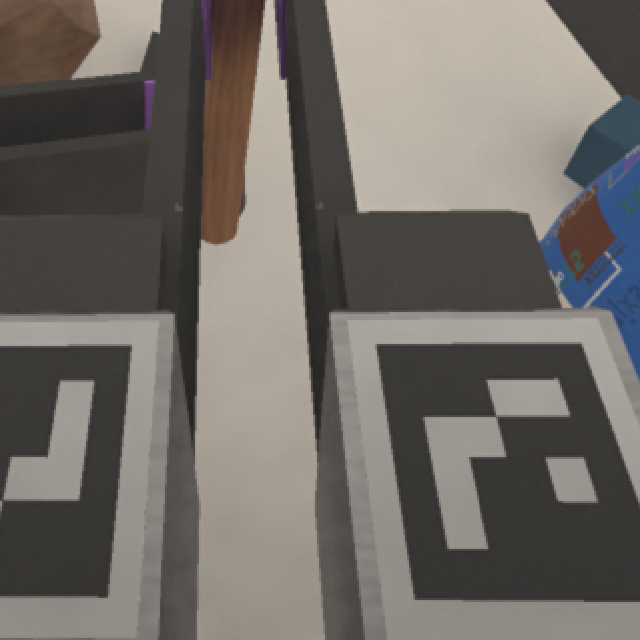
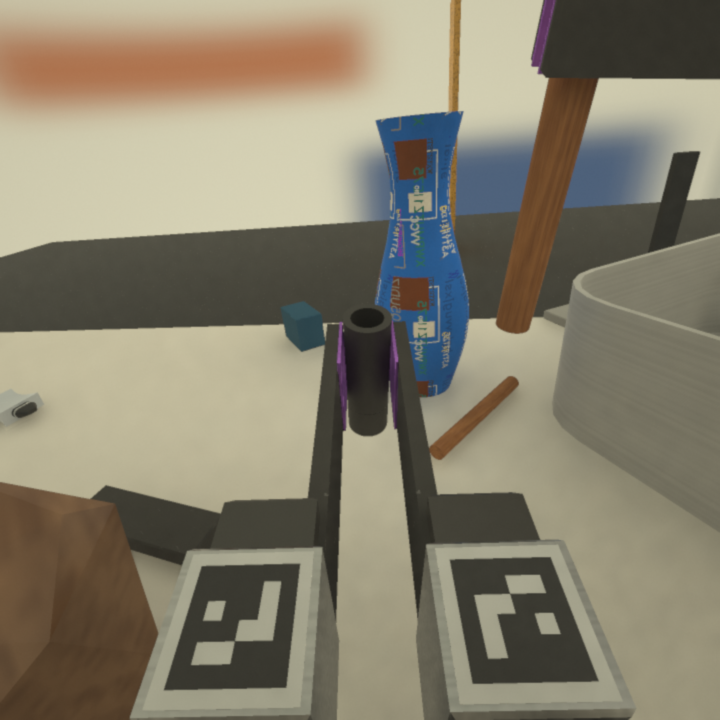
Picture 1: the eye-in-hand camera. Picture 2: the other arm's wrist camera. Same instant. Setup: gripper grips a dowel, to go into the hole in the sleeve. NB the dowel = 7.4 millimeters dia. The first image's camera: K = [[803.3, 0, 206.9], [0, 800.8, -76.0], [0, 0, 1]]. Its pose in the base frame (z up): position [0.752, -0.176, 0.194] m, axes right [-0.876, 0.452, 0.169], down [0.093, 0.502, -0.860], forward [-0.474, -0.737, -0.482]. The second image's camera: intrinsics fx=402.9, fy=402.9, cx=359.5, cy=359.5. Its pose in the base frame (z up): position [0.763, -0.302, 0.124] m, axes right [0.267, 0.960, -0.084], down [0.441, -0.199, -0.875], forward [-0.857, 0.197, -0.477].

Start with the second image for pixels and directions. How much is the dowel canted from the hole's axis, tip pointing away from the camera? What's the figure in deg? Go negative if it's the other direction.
-6

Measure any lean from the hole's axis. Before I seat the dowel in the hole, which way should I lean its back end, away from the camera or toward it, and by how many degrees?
Toward the camera, by 6 degrees.
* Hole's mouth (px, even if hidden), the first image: x=213, y=86
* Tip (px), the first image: x=216, y=225
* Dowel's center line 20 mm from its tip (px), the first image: x=223, y=147
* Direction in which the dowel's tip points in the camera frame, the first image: [-0.05, 0.82, 0.57]
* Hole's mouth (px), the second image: x=367, y=317
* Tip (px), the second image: x=512, y=325
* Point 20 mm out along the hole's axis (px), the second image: x=366, y=238
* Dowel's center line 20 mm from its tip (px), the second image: x=533, y=237
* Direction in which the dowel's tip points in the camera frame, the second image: [0.01, 0.81, 0.59]
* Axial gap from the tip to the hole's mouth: 1.6 mm
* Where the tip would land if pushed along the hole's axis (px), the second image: x=510, y=330
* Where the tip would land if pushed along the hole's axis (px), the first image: x=216, y=231

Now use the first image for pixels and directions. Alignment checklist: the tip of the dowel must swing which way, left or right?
right

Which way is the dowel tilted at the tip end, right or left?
Left
